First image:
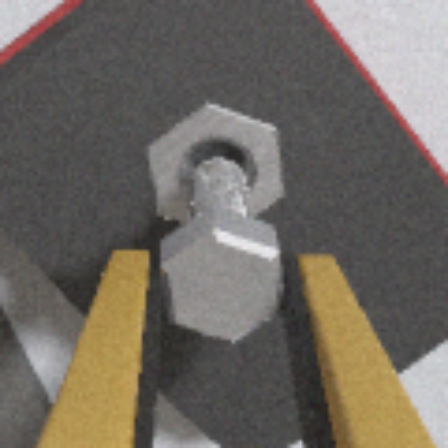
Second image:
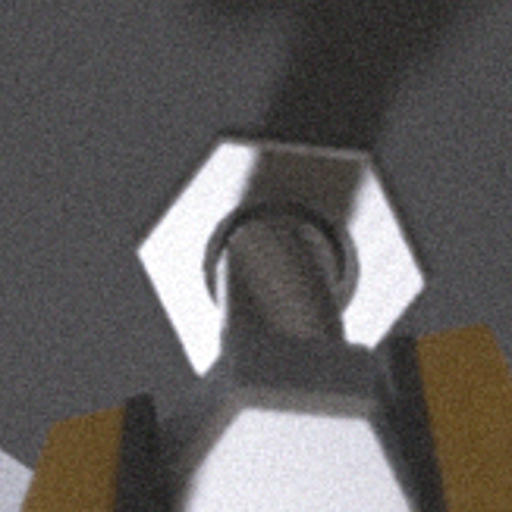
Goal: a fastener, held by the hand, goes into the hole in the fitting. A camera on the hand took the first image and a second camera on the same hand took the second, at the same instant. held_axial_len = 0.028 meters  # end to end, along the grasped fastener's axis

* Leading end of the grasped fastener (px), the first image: (217, 184)
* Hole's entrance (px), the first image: (217, 173)
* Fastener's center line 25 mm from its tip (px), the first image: (222, 277)
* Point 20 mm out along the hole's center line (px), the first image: (230, 239)
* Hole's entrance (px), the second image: (281, 267)
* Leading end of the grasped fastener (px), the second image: (278, 268)
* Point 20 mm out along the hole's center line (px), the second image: (276, 437)
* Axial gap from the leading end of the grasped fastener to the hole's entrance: 1.7 mm
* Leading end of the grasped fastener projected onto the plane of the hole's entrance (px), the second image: (278, 256)
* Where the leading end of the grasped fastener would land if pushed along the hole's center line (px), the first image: (216, 179)

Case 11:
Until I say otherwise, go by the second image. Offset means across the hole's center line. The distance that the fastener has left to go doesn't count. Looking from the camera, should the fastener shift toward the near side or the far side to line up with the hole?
Far side

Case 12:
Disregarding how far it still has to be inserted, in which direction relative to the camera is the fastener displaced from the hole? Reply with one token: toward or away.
toward

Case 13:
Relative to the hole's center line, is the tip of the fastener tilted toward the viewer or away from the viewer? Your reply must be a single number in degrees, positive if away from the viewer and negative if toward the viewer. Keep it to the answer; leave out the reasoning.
2

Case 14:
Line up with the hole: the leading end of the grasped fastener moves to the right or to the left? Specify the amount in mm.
Right, 0.2 mm

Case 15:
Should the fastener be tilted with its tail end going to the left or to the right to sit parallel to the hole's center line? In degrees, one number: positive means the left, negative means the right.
3

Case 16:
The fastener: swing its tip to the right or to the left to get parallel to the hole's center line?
Right
